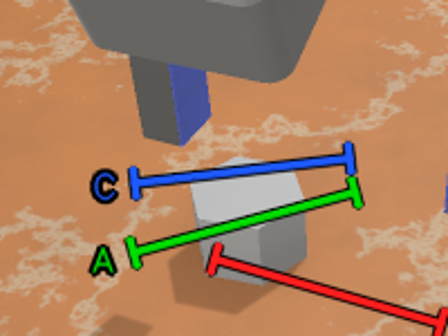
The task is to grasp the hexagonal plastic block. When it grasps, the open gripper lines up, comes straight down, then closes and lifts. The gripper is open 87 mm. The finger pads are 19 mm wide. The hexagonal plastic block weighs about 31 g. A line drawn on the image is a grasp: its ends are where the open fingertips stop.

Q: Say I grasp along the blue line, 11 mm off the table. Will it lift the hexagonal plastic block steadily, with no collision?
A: No
